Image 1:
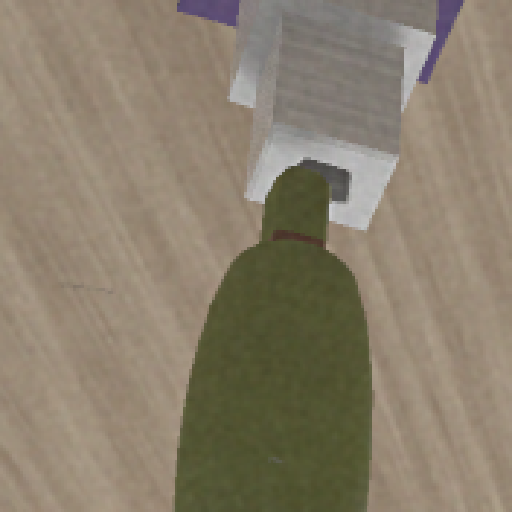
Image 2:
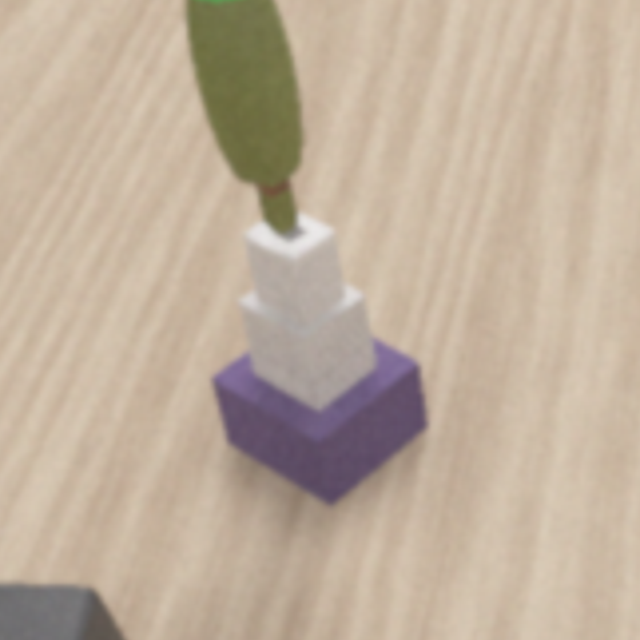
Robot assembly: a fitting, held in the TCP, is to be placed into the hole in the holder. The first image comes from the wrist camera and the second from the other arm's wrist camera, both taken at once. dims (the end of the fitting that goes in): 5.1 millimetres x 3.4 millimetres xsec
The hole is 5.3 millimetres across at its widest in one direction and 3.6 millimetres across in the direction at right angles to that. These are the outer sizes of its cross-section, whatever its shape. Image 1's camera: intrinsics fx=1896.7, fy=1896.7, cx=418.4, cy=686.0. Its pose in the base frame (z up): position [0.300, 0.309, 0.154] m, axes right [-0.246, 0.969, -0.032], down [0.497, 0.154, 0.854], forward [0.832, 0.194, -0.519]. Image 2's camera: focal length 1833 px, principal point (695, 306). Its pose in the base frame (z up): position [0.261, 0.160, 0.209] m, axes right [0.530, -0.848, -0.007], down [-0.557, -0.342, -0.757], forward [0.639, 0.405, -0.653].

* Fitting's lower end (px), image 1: (302, 178)
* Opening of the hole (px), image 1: (320, 181)
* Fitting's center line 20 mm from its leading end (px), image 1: (283, 370)
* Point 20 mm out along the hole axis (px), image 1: (304, 375)
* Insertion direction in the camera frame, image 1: [0.03, -0.85, 0.52]
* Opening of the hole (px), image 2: (288, 231)
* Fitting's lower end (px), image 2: (281, 228)
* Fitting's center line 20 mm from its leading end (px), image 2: (256, 117)
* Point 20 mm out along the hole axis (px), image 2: (266, 118)
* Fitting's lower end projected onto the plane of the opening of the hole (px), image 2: (284, 245)
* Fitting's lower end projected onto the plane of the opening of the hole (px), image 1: (304, 149)

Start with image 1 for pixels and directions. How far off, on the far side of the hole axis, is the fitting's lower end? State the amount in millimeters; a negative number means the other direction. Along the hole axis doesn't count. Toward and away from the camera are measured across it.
-3

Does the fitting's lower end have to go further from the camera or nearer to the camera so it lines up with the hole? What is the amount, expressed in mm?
Further, 3 mm

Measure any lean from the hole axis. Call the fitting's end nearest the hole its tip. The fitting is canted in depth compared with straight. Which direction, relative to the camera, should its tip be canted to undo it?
Toward the camera

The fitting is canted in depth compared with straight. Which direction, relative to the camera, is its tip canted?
Away from the camera

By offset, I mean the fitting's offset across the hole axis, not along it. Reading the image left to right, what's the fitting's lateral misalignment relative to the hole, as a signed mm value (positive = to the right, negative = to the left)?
-1 mm

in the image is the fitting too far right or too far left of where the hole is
too far left

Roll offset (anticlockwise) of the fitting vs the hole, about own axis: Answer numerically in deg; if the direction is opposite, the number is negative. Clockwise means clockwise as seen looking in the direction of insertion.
3
